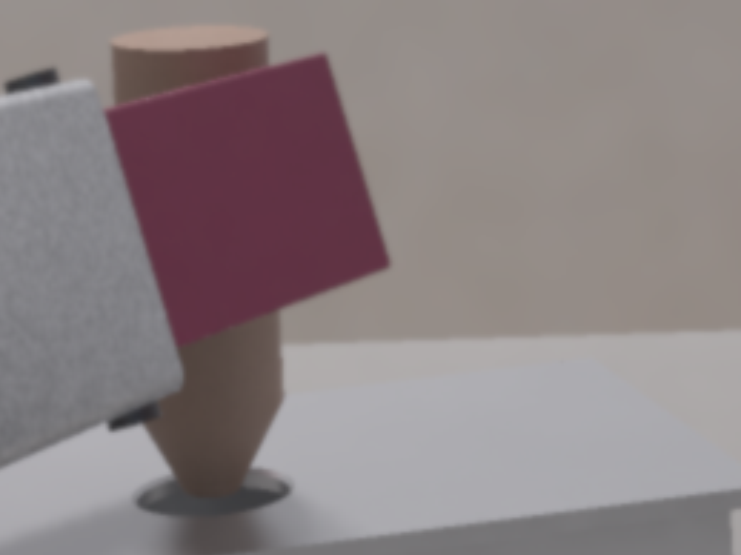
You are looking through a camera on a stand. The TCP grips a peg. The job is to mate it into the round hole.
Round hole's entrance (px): (213, 490)
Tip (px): (211, 488)
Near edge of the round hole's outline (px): (215, 514)
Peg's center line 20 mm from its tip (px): (202, 306)
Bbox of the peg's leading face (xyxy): [183, 478, 240, 497]
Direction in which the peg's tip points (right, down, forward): [0.05, 0.98, 0.19]
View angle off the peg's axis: 71°
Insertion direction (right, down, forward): [0.09, 0.99, 0.15]

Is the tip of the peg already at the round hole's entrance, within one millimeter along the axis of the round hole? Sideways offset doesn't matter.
Yes
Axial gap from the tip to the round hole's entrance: 0.3 mm
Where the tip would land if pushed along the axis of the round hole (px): (212, 491)

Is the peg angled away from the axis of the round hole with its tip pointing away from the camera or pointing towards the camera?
Away

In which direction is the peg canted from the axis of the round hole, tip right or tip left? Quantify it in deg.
2° left
